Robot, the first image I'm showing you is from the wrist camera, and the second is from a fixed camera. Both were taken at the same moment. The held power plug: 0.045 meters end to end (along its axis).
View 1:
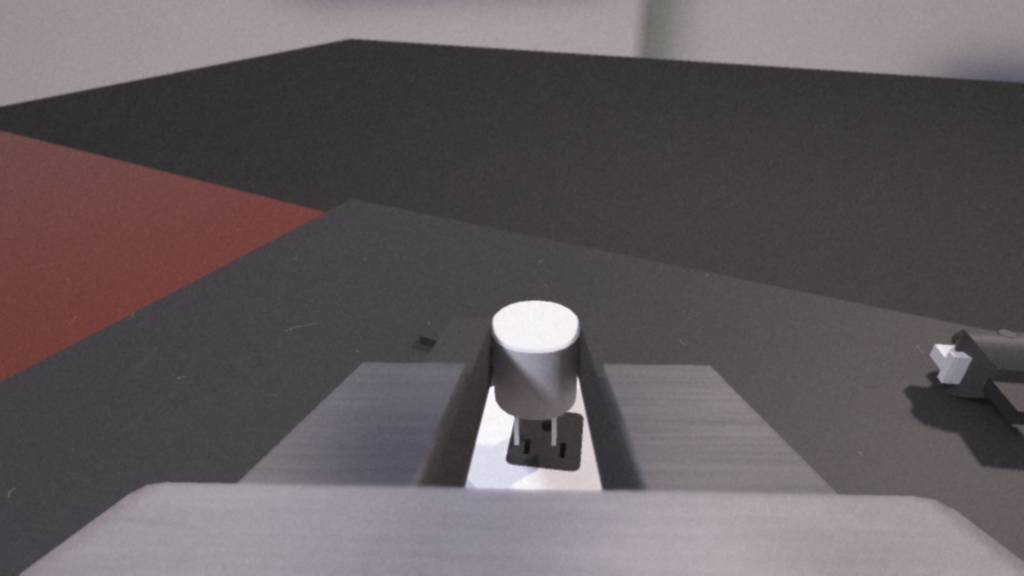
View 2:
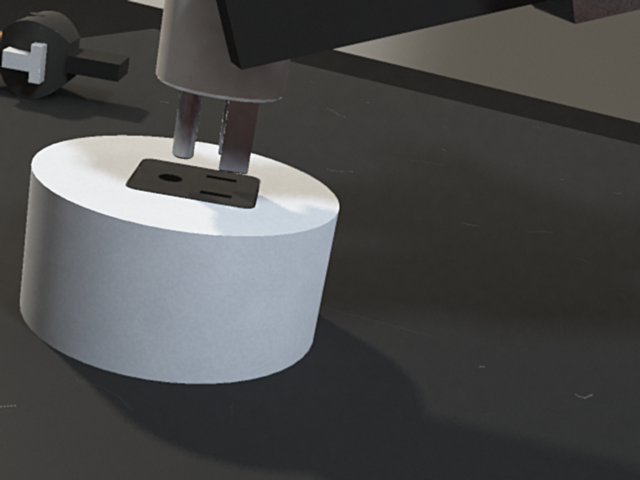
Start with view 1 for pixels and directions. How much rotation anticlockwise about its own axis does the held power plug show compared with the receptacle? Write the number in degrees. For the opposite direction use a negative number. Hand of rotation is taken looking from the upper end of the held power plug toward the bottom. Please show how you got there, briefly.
Across its bottom, its midline runs from x=515, y=428 to x=555, y=428
Matched to the receptacle, that would run from x=515, y=426 to x=555, y=430
So it's rolled about 7° anticlockwise
Final answer: 7
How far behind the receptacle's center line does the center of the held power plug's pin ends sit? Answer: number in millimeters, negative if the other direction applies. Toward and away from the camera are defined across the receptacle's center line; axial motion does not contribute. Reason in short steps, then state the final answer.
View 1: bottom at x=535, y=428, receptacle at x=546, y=437
View 2: bottom at x=209, y=160, receptacle at x=196, y=182
Let g be the gap along the axis, d the offset away from view 1's camera, and s the offset to the right in view 1
s ≈ -3.9 mm
In view 1 it looks 3.1 mm out along the axis: 0.69 g + 0.72 d + 0.01 s = 3.1
In view 2 it looks 5.2 mm out along the axis: 0.96 g - 0.01 d + 0.29 s = 5.2
Solving: g = 6.6 mm, d = -1.9 mm
Final answer: -1.9
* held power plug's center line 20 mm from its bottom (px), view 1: x=535, y=385
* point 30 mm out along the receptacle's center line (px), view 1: x=546, y=373
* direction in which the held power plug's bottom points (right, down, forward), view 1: [0.02, 0.85, 0.52]
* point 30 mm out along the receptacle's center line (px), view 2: x=215, y=51
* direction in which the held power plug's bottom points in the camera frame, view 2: [-0.18, 0.93, 0.33]
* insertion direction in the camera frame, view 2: [-0.18, 0.93, 0.33]
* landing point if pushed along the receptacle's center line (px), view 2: x=204, y=188
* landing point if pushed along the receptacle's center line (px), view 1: x=535, y=441
